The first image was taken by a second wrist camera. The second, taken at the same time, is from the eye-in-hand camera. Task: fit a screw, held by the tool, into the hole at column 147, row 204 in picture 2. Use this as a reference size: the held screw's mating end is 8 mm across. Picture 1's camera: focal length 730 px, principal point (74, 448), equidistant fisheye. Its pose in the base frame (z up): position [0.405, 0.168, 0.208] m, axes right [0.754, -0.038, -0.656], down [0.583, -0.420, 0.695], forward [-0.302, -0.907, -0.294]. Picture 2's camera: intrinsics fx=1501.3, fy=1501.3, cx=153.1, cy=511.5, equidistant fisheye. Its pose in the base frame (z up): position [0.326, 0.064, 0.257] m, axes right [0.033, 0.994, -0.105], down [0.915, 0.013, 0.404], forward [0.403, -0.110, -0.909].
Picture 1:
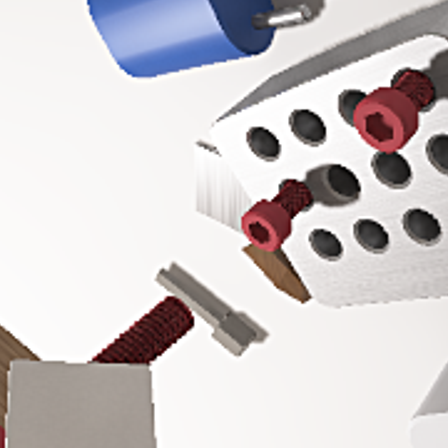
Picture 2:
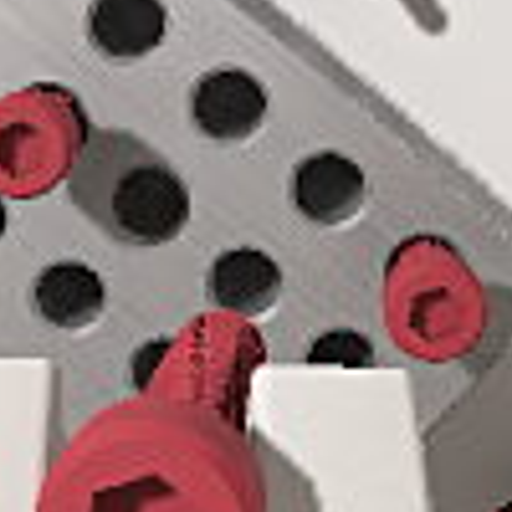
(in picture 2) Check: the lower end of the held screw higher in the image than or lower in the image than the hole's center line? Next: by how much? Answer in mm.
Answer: 2.3 mm higher
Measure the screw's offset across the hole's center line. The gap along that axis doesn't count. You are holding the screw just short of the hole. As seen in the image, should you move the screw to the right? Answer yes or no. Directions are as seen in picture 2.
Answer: No
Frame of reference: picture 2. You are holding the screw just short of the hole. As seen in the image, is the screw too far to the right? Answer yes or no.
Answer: Yes
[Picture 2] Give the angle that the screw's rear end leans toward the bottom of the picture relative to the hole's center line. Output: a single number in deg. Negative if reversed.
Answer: -6
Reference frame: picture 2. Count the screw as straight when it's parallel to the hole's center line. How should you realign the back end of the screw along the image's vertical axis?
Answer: Tilt it down
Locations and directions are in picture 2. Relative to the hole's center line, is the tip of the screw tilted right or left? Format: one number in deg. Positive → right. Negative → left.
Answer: 1
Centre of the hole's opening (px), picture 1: (341, 182)
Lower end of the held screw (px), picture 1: (180, 311)
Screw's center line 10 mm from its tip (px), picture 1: (143, 342)
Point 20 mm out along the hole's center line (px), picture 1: (303, 224)
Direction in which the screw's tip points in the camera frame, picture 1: [0.73, -0.64, 0.24]
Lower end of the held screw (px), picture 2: (220, 354)
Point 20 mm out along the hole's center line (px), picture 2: (128, 240)
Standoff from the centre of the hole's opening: 68.9 mm
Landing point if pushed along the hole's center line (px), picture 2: (254, 189)
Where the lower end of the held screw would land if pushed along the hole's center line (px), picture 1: (347, 139)
